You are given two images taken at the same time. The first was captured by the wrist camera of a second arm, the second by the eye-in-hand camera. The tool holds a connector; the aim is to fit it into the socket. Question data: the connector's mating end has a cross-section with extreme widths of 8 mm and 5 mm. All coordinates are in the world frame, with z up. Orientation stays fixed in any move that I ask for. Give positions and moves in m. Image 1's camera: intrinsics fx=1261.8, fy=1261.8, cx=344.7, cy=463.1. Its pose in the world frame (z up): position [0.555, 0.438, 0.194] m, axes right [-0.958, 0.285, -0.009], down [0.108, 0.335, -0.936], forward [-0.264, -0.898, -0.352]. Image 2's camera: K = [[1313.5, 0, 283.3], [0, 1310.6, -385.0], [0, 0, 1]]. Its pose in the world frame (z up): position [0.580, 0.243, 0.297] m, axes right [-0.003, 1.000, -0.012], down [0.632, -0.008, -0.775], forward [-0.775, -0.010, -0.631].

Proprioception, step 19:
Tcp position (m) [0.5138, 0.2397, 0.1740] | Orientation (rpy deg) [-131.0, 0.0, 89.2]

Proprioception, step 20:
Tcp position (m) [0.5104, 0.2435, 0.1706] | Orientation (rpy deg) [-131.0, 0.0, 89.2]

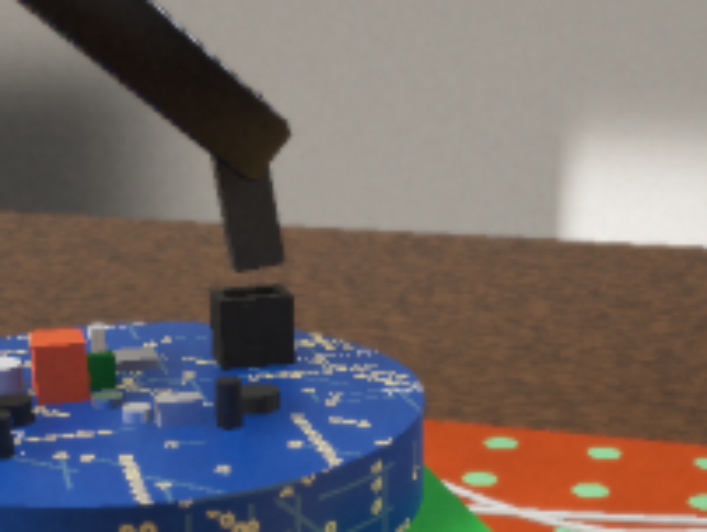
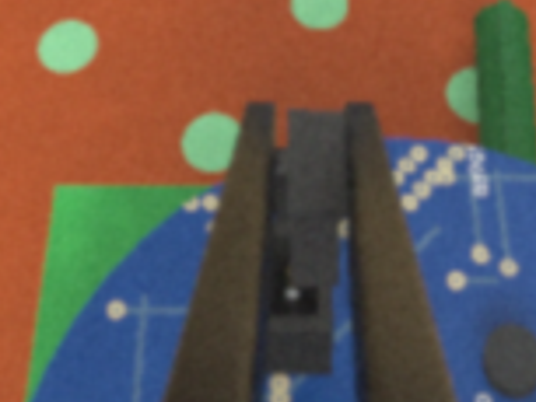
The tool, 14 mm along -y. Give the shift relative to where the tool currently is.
[0.0000, -0.0140, 0.0000]

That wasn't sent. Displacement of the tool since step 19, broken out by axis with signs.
[-0.0034, 0.0038, -0.0034]

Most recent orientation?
[-131.0, 0.0, 89.2]
